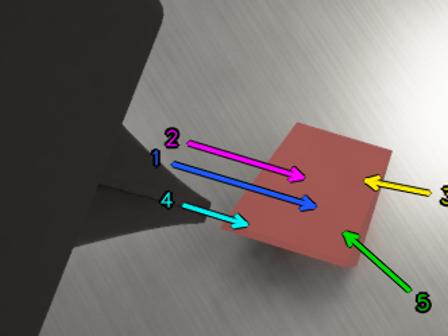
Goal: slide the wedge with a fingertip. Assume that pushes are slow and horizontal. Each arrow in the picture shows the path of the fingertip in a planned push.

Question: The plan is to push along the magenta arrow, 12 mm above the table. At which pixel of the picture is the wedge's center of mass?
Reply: [315, 206]

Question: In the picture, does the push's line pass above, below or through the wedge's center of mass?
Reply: Above it

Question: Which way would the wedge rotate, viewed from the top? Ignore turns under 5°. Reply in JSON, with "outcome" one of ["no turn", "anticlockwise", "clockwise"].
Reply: {"outcome": "clockwise"}
